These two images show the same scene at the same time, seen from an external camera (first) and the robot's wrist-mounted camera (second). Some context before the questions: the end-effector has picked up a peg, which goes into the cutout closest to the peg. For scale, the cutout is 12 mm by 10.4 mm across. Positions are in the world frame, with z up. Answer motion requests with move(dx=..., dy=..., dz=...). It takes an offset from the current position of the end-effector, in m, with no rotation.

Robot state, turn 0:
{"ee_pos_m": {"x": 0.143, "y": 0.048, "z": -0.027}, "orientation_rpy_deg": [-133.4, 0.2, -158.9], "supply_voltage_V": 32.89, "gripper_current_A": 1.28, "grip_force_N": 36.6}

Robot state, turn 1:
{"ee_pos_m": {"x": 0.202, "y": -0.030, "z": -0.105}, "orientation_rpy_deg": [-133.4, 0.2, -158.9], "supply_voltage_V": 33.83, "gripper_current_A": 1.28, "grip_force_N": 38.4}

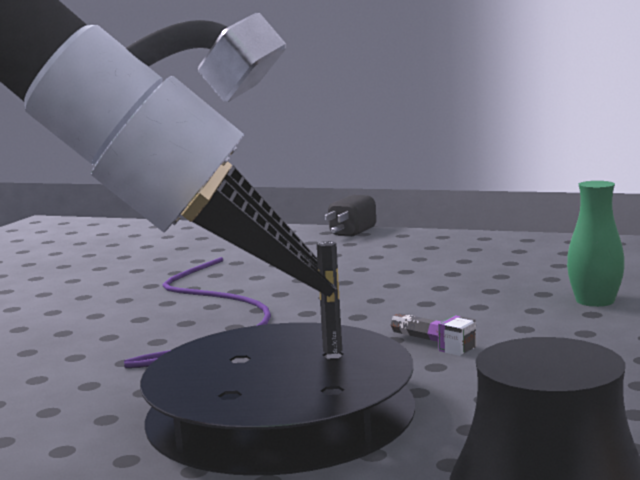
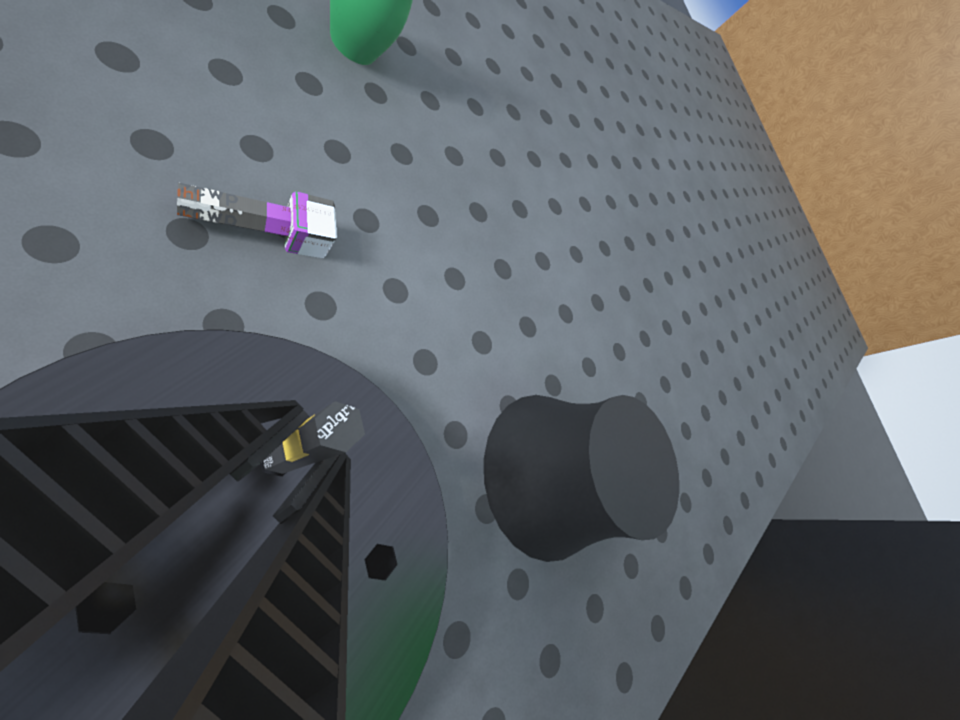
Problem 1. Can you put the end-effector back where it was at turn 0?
move(dx=-0.059, dy=0.078, dz=0.078)
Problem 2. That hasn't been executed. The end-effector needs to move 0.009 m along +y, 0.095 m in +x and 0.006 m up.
move(dx=0.095, dy=0.009, dz=0.006)
